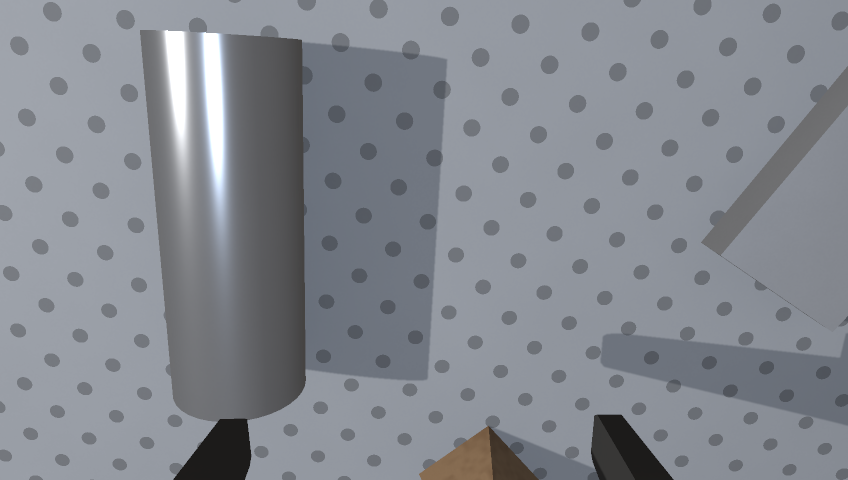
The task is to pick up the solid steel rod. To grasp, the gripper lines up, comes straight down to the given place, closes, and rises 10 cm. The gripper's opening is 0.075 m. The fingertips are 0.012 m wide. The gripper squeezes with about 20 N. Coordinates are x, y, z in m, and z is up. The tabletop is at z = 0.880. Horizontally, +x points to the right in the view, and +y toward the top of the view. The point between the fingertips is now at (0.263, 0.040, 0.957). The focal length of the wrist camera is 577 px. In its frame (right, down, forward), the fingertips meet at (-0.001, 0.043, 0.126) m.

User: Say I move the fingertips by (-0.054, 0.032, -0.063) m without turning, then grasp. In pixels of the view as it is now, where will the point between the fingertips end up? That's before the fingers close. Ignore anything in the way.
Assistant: (241, 219)

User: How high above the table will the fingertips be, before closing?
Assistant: 0.014 m

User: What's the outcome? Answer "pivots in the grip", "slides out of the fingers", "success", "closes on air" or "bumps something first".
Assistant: success
